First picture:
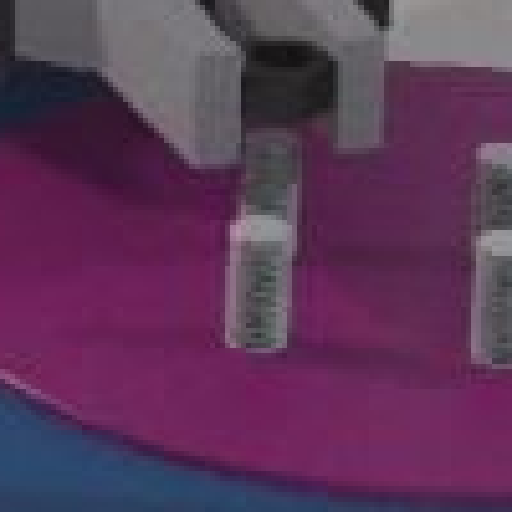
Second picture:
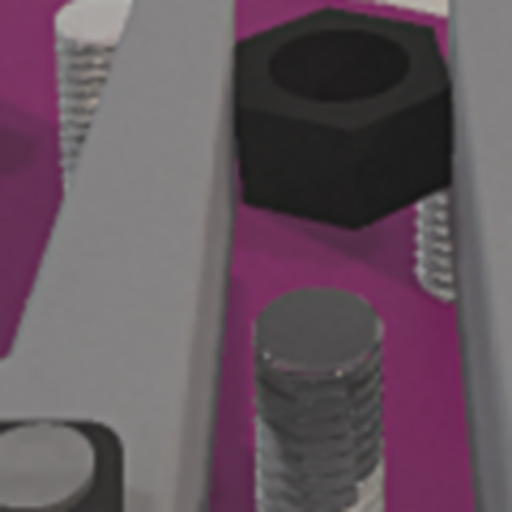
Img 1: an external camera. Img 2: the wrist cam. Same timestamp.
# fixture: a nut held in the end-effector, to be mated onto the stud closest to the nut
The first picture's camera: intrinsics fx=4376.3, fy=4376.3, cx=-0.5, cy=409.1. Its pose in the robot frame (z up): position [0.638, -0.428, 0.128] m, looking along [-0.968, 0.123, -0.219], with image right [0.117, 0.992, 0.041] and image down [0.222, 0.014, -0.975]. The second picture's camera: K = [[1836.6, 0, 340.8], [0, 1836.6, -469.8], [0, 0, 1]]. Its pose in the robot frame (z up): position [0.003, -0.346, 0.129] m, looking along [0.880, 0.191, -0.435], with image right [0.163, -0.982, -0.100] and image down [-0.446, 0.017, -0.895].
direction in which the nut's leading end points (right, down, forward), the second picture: [0.03, 0.97, 0.23]
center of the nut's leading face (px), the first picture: (277, 105)
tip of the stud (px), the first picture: (271, 139)

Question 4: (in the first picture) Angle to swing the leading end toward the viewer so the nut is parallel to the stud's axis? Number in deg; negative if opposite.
0
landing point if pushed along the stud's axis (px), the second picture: (343, 266)
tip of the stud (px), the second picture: (317, 325)
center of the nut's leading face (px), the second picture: (342, 163)

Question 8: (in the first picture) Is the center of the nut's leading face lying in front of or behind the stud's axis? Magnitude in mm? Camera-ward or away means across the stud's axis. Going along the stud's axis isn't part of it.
in front, 5.8 mm
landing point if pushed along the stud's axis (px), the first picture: (274, 156)
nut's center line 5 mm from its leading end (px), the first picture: (279, 69)
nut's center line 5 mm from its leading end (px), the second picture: (339, 90)
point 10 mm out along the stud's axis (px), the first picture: (275, 68)
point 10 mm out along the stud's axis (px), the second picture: (314, 176)
